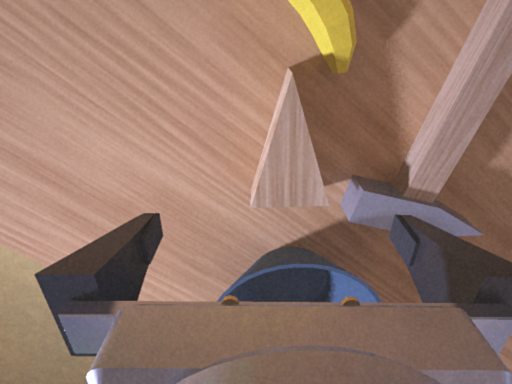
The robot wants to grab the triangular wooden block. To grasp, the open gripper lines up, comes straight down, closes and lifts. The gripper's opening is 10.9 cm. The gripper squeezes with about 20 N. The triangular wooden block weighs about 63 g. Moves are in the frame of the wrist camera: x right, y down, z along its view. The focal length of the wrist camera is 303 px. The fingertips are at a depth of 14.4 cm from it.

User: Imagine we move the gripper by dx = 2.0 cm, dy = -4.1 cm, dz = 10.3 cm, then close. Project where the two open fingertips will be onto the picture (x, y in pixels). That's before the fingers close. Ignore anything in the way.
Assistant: (225, 161) and (359, 162)

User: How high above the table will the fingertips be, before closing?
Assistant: 1.3 cm

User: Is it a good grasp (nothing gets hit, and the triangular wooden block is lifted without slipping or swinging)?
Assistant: Yes

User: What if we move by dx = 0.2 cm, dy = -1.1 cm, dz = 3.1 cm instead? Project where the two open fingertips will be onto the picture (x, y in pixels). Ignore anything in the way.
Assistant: (181, 199) and (370, 200)

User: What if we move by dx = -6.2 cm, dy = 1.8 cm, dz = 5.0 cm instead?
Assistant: (88, 243) and (258, 244)
